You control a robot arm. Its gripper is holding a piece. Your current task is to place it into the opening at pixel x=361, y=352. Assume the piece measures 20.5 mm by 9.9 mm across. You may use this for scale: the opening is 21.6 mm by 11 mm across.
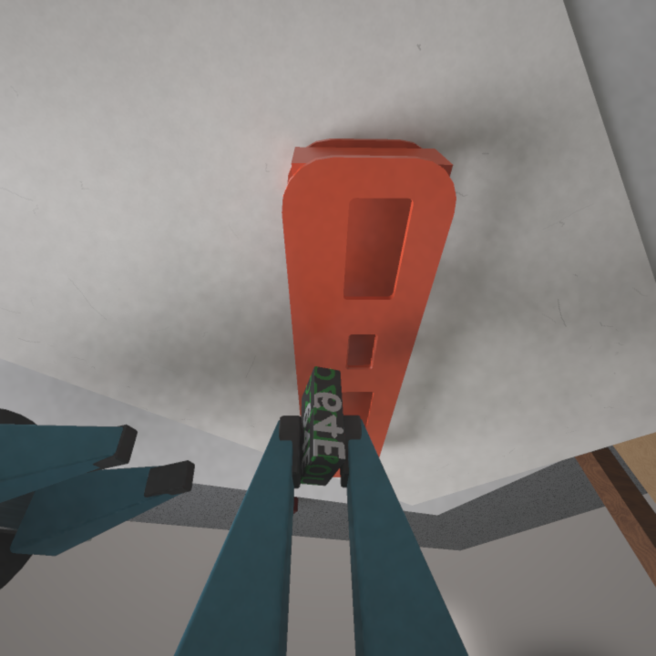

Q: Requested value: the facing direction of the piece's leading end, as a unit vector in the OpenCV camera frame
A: [-0.02, -0.68, 0.73]
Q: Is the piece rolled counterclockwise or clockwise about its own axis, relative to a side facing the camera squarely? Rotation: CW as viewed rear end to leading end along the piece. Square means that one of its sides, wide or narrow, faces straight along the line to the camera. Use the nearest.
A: Clockwise
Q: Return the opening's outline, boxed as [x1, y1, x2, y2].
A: [347, 335, 376, 368]
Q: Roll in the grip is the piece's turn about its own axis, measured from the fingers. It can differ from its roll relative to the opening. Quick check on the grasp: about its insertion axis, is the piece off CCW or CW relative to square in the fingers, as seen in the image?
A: CW
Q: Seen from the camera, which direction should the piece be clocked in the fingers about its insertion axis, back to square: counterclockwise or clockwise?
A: counterclockwise
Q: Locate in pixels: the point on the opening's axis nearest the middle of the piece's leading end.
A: (365, 387)
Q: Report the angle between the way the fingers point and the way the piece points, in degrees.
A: 0.0
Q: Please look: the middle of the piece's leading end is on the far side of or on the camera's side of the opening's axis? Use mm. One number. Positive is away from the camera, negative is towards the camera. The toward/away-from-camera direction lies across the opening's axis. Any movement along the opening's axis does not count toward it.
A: -4.2
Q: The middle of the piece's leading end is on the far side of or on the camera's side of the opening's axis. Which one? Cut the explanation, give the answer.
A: Camera's side
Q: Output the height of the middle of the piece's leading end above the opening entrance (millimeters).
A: 18.2
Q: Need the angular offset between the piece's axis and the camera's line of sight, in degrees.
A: 53.7
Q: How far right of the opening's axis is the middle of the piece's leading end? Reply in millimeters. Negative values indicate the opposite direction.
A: -17.5
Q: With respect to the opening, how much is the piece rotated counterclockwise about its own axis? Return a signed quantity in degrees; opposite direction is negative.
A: -15.6
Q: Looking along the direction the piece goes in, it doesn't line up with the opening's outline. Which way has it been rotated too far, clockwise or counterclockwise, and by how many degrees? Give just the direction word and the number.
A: clockwise 15.6
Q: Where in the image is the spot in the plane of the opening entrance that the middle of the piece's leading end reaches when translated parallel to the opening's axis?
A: (320, 349)
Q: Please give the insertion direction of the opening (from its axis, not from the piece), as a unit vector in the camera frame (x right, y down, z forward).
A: [-0.02, -0.68, 0.73]
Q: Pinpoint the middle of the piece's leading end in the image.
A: (320, 383)
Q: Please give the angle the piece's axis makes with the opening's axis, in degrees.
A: 0.0
